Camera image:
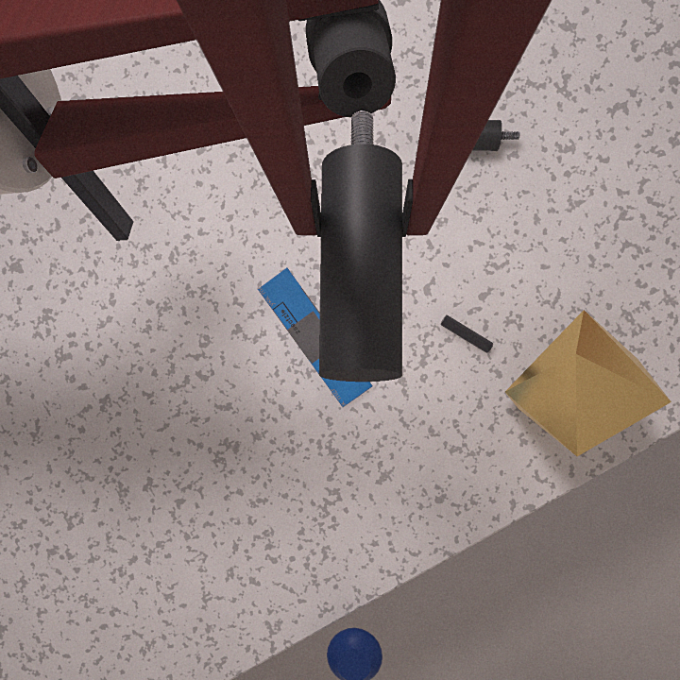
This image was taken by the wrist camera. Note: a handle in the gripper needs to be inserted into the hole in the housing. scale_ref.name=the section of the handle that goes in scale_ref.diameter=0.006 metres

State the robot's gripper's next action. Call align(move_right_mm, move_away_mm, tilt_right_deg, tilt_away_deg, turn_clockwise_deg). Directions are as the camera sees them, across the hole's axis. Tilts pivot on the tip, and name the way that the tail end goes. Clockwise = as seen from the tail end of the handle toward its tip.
align(0.3, -8.9, 10, -15, 0)
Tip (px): (362, 117)
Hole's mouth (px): (357, 85)
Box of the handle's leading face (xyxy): [351, 110, 373, 124]
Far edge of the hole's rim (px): (359, 98)
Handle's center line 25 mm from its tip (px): (361, 204)
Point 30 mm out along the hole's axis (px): (373, 171)
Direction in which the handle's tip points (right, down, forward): [0.02, -0.97, 0.22]
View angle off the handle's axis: 55°
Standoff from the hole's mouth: 0.9 mm
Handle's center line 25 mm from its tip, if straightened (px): (375, 186)
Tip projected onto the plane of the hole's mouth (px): (361, 115)
